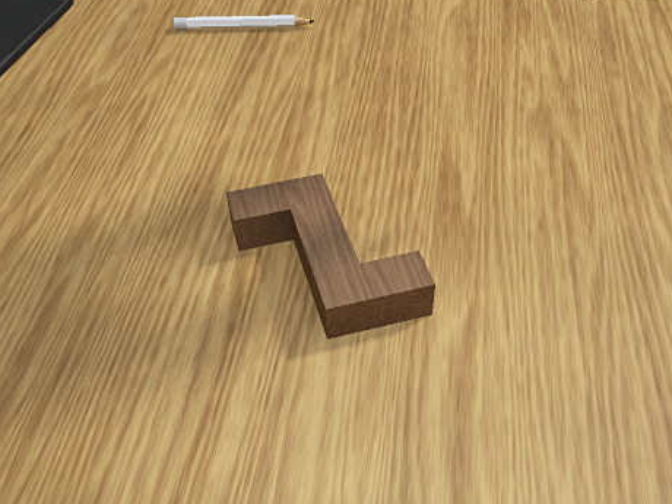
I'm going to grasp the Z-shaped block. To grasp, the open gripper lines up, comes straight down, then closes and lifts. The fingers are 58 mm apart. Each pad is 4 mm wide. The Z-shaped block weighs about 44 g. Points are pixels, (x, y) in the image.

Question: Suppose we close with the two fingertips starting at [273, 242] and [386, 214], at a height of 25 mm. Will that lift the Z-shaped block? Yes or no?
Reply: No
